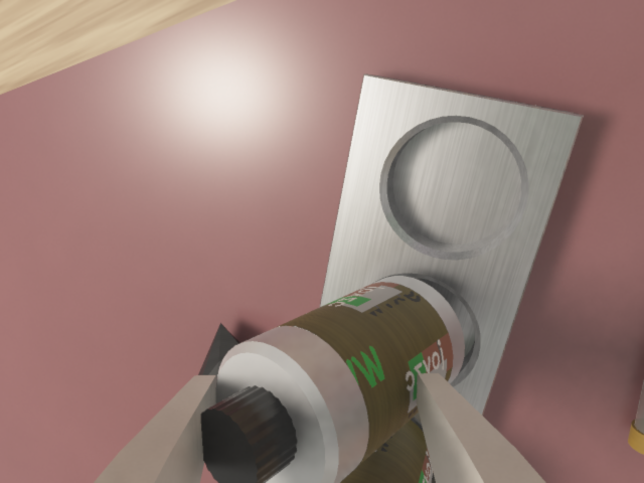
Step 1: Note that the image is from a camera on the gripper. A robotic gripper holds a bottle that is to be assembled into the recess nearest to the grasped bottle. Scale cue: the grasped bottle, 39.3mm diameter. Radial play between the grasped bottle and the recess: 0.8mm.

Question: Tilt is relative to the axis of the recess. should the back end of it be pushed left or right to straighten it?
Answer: right
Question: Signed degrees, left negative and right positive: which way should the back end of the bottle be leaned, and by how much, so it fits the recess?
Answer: +19°
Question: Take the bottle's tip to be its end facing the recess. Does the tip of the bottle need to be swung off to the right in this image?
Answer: No.
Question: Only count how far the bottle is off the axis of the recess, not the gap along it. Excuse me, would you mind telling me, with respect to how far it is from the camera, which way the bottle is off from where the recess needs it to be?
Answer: Too near the camera
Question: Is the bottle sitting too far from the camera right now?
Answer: No
